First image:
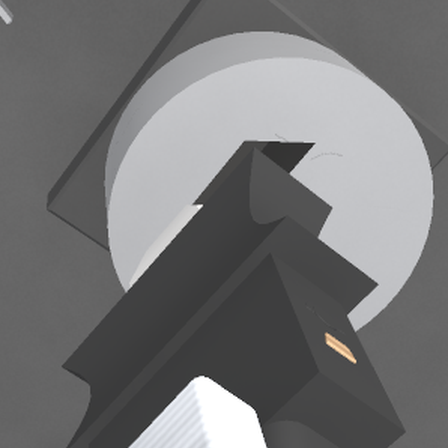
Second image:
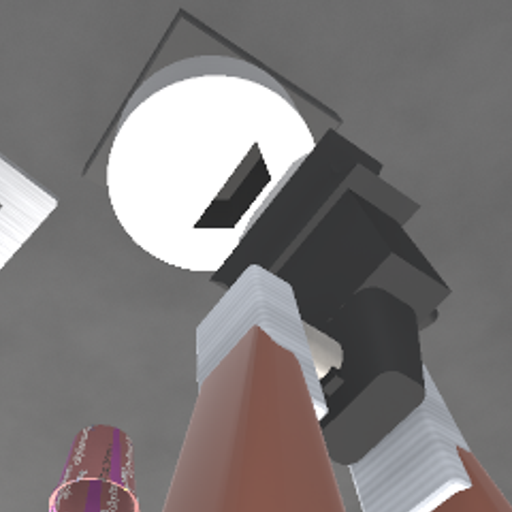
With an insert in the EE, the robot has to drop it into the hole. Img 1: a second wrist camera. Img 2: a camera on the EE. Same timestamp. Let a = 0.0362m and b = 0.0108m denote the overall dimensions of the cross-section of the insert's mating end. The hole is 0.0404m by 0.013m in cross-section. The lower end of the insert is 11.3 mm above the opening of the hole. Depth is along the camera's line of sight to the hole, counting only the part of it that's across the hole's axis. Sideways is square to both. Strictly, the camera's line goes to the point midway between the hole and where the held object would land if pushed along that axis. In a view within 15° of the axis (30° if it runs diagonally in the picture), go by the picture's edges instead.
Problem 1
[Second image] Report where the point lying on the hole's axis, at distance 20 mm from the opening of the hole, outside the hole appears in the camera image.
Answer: [242, 220]
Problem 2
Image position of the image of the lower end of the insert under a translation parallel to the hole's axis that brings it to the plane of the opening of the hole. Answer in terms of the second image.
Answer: [275, 180]
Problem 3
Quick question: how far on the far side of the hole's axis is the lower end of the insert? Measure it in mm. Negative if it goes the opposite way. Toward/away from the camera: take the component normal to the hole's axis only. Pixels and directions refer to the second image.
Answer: -1.4
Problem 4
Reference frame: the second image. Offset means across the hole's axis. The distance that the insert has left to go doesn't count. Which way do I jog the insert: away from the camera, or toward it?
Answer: away
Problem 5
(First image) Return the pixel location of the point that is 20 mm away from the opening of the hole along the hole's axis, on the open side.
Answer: [247, 230]
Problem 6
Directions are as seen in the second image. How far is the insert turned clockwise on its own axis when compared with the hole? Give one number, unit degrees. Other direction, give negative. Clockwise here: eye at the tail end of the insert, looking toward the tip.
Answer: 1
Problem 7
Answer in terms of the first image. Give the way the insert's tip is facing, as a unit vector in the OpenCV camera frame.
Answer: [0.01, -0.51, 0.86]
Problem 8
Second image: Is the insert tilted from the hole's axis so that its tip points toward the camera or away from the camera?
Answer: away
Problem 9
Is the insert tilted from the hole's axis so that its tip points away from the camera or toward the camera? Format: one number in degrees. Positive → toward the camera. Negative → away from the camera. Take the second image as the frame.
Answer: -3
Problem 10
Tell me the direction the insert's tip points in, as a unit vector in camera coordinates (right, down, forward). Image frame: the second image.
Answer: [0.02, -0.43, 0.90]
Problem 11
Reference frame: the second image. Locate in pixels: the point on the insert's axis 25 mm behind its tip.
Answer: [292, 225]
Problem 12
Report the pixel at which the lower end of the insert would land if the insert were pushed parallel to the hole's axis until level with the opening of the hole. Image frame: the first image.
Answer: [173, 218]
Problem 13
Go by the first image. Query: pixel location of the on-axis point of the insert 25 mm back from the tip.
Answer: [189, 291]
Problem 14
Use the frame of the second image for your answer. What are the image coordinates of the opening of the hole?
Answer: [237, 195]
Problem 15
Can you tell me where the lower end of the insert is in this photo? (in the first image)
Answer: [177, 236]
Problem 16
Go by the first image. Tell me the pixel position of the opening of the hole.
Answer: [233, 197]
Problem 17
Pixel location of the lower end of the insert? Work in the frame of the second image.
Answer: [280, 194]
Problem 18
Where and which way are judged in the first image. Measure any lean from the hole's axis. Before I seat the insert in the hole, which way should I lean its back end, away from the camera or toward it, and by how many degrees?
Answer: Toward the camera, by 3 degrees.
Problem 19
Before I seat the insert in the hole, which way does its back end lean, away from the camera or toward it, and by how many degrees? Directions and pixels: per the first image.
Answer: Away from the camera, by 3 degrees.
